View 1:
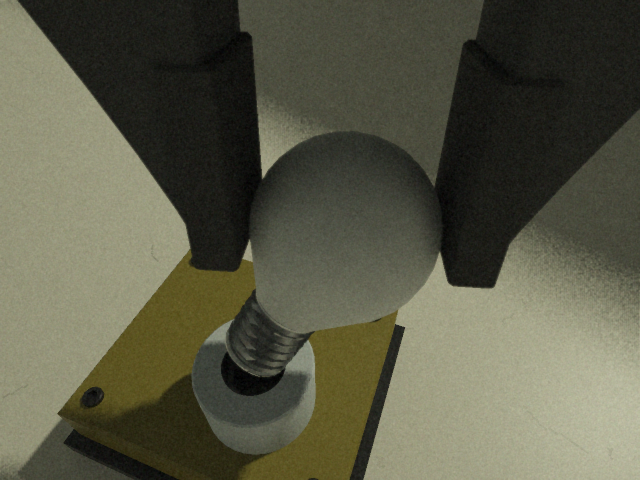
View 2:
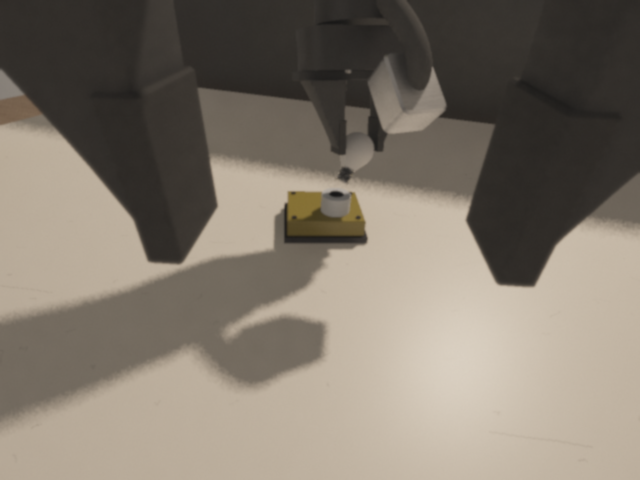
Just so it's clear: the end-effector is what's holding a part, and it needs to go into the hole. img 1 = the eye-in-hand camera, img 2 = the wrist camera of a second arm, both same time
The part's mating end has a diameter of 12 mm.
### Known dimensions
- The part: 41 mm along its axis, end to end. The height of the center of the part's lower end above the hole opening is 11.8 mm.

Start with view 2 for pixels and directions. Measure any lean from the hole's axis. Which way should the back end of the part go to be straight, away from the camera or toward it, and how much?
Toward the camera, 29 degrees.
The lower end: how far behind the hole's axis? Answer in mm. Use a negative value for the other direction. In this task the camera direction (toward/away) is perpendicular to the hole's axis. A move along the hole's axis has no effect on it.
-2
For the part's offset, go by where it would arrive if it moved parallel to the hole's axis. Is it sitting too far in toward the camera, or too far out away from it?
Too far in toward the camera
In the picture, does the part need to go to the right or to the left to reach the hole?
It needs to go to the left.
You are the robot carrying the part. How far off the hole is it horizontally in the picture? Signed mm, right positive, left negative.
+3 mm
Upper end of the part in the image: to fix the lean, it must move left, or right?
left
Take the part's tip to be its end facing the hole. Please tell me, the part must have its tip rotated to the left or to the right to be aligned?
To the right.
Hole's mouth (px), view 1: (253, 364)
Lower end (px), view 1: (255, 348)
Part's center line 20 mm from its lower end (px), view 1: (316, 266)
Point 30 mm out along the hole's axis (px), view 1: (230, 265)
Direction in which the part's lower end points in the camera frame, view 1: [-0.53, 0.73, 0.43]
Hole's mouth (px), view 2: (336, 194)
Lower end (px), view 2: (341, 182)
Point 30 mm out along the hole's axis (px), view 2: (339, 158)
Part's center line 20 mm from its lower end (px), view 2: (352, 158)
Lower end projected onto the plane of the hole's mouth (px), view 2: (340, 195)
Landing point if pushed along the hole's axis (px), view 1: (262, 379)
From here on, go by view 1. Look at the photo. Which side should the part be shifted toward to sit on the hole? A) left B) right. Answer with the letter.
A
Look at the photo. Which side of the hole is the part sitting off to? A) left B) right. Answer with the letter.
B
